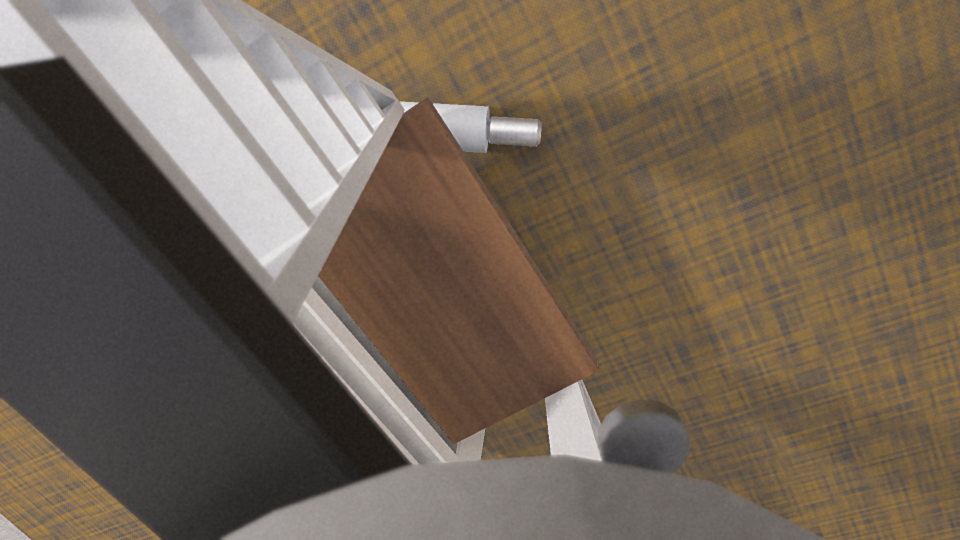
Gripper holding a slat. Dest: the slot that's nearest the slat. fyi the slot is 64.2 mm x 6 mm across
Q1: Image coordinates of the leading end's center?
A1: [368, 329]

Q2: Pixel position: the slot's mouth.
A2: [371, 341]

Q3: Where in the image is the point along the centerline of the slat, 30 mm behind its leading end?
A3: [493, 258]

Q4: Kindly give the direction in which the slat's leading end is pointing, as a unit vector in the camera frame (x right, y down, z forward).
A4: [-0.85, 0.48, 0.22]

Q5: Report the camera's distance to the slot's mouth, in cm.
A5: 13.2 cm

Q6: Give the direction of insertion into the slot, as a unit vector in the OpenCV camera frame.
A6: [-0.83, 0.44, 0.35]

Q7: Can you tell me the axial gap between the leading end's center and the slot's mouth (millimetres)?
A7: 1.3 mm

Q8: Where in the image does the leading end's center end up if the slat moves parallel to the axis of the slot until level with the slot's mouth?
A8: [363, 332]

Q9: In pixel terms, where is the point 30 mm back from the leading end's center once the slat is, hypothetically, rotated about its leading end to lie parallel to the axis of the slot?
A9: [490, 264]

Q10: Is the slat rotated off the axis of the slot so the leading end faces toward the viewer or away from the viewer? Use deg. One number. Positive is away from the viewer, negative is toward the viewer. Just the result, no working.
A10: -7.8

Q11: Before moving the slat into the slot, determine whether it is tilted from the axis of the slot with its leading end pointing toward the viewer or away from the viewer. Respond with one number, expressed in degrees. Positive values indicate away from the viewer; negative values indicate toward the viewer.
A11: -7.8

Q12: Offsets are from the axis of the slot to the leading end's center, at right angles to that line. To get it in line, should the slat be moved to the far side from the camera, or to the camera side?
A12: To the far side from the camera, 1.0 mm.

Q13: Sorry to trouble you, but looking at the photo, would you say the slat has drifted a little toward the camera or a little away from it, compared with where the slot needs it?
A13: toward

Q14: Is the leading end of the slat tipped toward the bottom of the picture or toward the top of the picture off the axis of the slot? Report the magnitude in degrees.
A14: down, 1.5°

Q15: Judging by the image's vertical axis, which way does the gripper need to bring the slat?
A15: Down
